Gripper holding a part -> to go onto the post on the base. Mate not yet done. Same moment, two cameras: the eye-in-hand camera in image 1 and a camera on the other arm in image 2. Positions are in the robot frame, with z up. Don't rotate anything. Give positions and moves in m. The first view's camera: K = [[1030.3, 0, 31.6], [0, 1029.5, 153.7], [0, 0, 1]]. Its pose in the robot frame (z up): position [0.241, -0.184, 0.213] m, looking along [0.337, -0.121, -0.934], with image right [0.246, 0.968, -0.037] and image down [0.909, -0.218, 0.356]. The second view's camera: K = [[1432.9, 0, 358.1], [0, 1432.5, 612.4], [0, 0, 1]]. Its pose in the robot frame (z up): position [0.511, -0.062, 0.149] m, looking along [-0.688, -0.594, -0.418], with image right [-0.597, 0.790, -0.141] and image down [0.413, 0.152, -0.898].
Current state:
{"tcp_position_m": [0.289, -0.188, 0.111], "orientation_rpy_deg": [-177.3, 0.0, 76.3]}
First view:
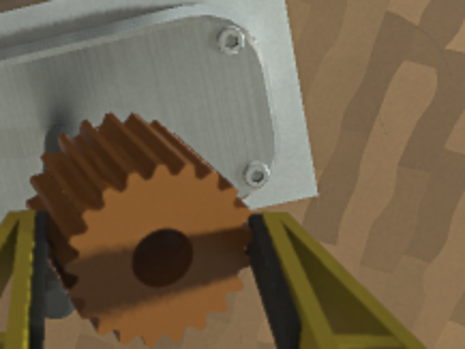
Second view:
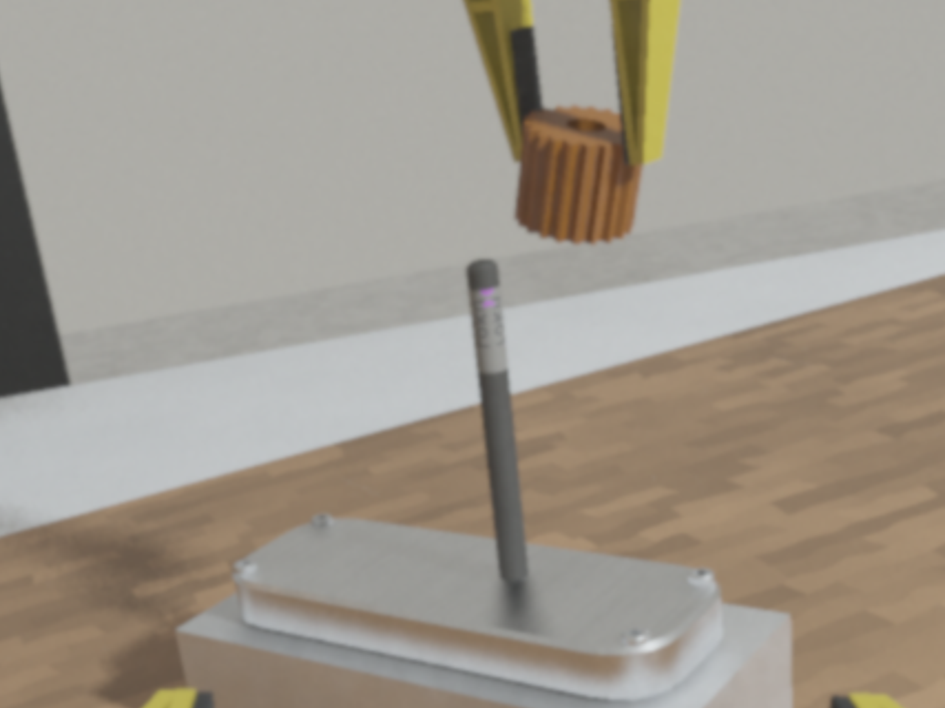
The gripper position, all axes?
[0.289, -0.188, 0.111]

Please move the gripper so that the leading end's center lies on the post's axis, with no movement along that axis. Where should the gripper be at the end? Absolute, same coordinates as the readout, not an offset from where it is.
[0.303, -0.198, 0.111]
